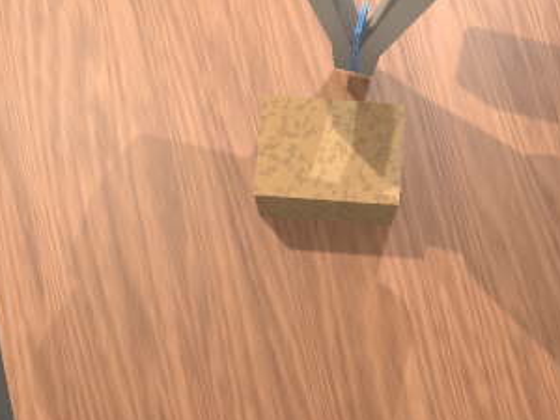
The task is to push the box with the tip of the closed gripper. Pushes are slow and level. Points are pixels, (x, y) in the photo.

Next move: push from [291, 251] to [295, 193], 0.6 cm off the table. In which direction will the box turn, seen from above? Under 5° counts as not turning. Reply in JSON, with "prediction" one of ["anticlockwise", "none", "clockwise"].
{"prediction": "clockwise"}
